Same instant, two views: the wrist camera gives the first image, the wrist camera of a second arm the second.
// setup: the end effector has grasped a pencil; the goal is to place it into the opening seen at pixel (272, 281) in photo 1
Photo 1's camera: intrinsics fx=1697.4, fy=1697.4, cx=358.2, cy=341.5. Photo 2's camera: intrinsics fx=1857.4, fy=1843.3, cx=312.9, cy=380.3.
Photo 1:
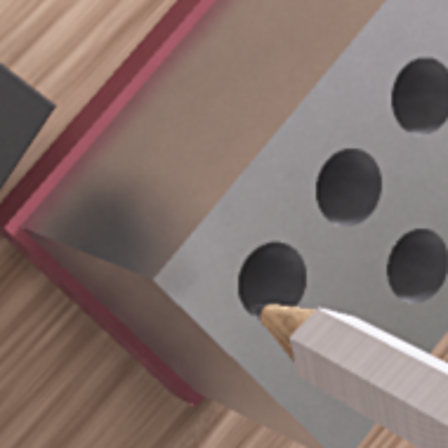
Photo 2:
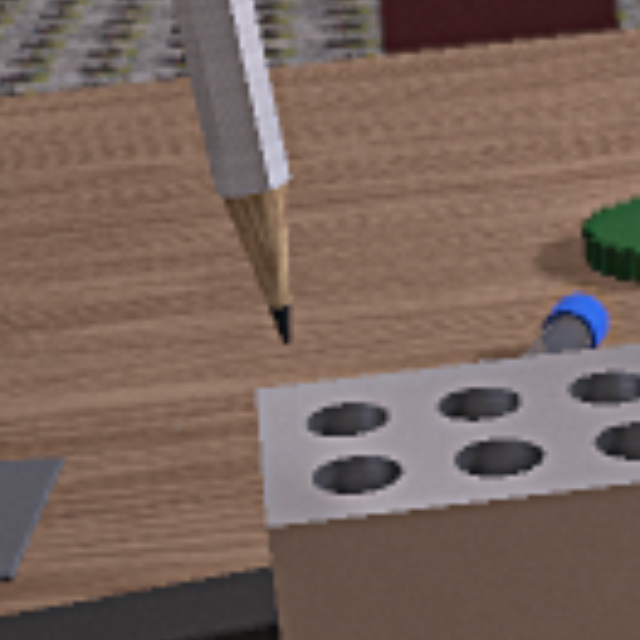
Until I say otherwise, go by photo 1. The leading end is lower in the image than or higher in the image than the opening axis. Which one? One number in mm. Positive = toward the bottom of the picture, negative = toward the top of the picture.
4

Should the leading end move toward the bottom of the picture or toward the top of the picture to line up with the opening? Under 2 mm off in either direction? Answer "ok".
Up

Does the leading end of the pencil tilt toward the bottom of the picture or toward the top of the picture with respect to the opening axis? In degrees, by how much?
Up, 3 degrees

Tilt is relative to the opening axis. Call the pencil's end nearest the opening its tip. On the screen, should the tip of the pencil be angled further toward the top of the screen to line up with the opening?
No

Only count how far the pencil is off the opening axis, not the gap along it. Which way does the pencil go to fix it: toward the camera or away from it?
Away from the camera, 7 mm.

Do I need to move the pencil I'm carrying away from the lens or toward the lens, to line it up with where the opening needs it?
I need to move it away from the lens.

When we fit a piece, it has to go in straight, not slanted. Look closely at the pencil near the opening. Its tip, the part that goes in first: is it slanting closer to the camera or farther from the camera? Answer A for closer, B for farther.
B

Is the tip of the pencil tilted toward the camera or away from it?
away
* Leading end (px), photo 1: [254, 307]
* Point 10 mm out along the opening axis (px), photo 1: [310, 294]
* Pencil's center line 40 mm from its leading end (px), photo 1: [396, 384]
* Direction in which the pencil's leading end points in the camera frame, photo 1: [-0.45, -0.23, 0.86]
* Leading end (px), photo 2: [287, 343]
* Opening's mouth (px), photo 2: [347, 419]
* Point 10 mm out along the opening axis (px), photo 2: [339, 349]
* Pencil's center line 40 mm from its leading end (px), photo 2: [222, 47]
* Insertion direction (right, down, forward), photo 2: [0.11, 0.92, 0.37]
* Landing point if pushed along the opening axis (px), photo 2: [295, 409]
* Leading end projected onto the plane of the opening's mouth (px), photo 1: [218, 293]
